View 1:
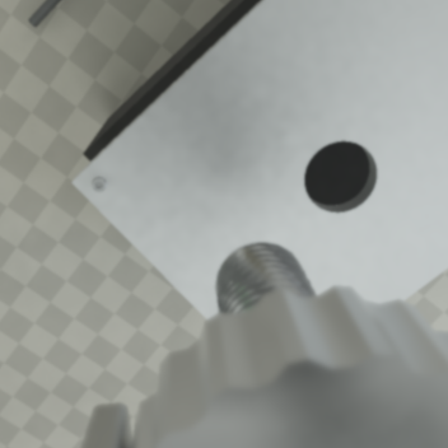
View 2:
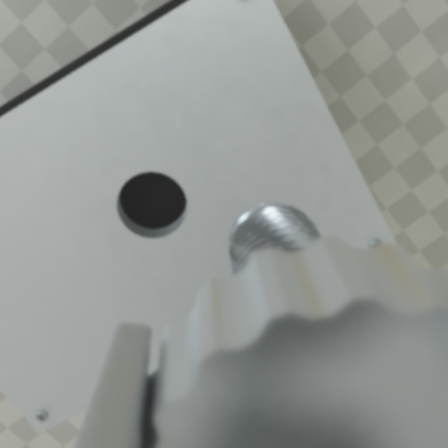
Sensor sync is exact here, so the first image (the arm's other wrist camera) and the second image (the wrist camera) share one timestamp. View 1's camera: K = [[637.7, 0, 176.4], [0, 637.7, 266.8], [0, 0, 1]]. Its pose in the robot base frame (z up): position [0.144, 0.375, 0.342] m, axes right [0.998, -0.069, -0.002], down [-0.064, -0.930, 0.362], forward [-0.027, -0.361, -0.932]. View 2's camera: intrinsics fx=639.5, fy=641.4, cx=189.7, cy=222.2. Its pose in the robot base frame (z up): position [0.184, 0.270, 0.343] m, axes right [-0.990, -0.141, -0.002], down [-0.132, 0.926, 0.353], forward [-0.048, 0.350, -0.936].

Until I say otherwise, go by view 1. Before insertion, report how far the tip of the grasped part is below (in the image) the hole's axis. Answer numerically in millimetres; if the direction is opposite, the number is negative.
13
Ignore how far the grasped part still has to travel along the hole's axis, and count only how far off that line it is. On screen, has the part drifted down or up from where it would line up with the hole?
Down
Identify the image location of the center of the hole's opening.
(340, 177)
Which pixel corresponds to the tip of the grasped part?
(259, 282)
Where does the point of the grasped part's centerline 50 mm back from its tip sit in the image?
(300, 416)
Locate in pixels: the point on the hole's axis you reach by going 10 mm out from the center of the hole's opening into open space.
(349, 186)
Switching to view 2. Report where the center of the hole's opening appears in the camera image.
(151, 205)
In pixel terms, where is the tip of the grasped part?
(273, 243)
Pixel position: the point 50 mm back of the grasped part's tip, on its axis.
(314, 372)
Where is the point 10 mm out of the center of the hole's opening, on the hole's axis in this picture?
(149, 217)
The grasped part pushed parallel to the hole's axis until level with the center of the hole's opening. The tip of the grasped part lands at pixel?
(254, 182)
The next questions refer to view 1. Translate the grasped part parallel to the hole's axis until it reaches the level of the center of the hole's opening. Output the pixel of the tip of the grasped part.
(240, 222)
